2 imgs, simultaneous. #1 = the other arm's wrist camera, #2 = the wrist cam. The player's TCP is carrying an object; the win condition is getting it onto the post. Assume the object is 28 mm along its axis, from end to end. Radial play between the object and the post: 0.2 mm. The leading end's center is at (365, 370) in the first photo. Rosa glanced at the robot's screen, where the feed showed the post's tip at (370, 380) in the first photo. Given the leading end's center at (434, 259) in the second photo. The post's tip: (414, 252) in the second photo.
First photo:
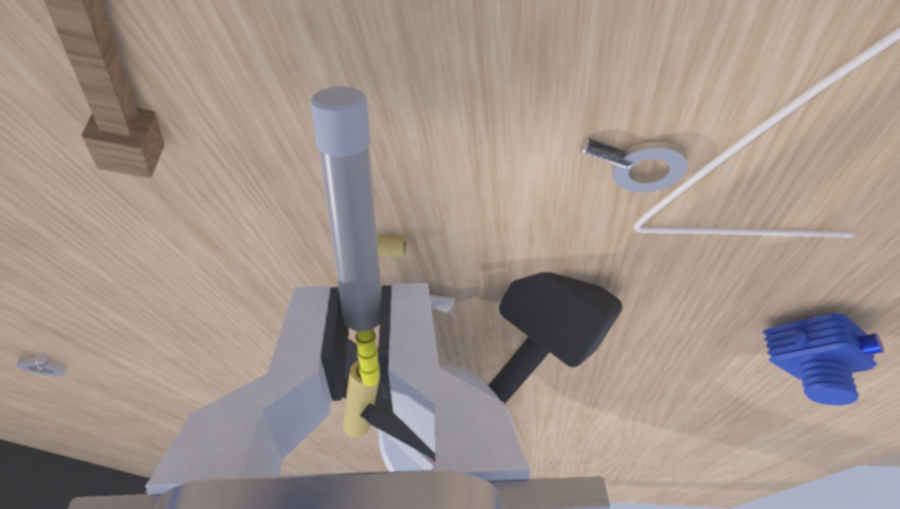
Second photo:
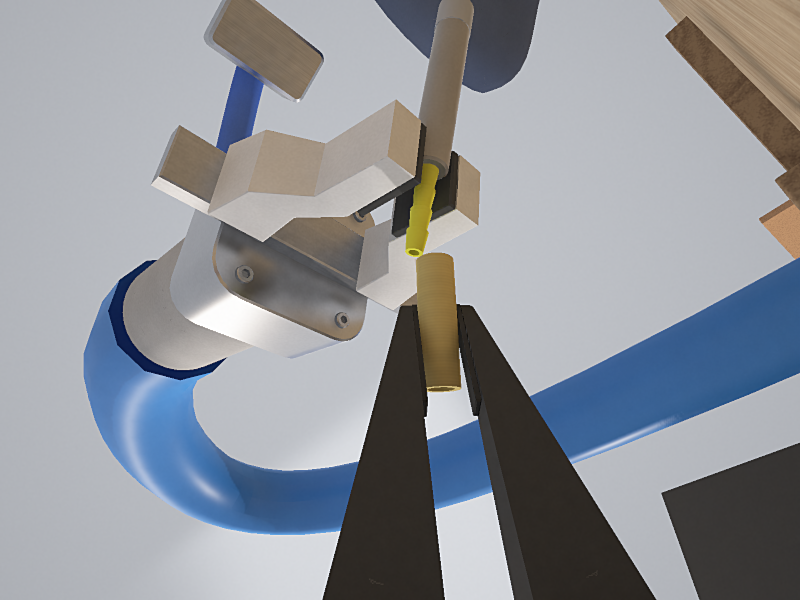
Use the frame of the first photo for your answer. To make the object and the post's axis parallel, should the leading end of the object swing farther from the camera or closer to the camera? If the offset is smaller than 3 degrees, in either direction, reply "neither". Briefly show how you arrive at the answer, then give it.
Leading end at (365, 370)
20 mm back along its center line: (358, 410)
If it were straight, that would be at (370, 415)
The difference has a component of 6.0 px farther from the camera
At about 2.77 px/mm, that's 6.0 / 2.77 = 2.2 mm
Its tail end leans asin(2.2 / 20) = 6° that way, so its leading end points closer to the camera
Final answer: Farther
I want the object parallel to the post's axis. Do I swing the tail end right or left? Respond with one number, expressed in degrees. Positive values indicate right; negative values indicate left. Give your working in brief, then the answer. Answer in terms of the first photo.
Leading end at (365, 370)
20 mm back along its center line: (358, 410)
If it were straight, that would be at (370, 415)
The difference has a component of 11.3 px left
At about 3.41 px/mm, that's 11.3 / 3.41 = 3.3 mm
Its tail end leans asin(3.3 / 20) = 9° that way, so its leading end points right
Final answer: +9
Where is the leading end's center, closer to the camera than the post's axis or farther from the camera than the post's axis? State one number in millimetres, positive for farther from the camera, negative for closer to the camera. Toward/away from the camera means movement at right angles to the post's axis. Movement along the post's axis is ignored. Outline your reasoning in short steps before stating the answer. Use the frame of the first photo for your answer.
The first photo: leading end at (365, 370), post at (370, 380)
The second photo: leading end at (434, 259), post at (414, 252)
Let g be the gap along the axis, d the offset away from the first photo's camera, and s the offset to the right in the first photo
s ≈ -1.1 mm
In the first photo it looks -2.7 mm out along the axis: 0.64 g - 0.77 d = -2.7
In the second photo it looks 4.7 mm across the axis (right is positive): 0.77 d - 0.64 s = 4.7
Solving: g = 2.0 mm, d = 5.2 mm
Final answer: +5.2
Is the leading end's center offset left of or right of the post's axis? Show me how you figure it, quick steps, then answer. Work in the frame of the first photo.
Leading end at (365, 370), post at (370, 380)
Gap along the axis ≈ 2.1 mm
Pushed straight on, it lands at (364, 365)
Its miss has a component of 4.0 px left
Scale that way ≈ 3.76 px/mm
Offset = 4.0 / 3.76 = 1.1 mm
Final answer: Left
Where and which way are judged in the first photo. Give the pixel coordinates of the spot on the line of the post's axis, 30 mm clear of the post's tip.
(378, 445)
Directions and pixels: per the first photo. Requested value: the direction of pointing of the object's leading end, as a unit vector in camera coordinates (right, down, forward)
[0.20, -0.73, -0.66]
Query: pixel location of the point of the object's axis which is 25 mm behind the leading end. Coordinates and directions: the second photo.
(440, 372)
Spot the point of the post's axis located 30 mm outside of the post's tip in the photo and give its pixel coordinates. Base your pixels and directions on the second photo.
(391, 381)
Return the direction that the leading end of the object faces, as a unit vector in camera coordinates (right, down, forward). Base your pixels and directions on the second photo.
[-0.02, -0.95, 0.32]
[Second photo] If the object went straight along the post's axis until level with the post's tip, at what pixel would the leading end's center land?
(435, 251)
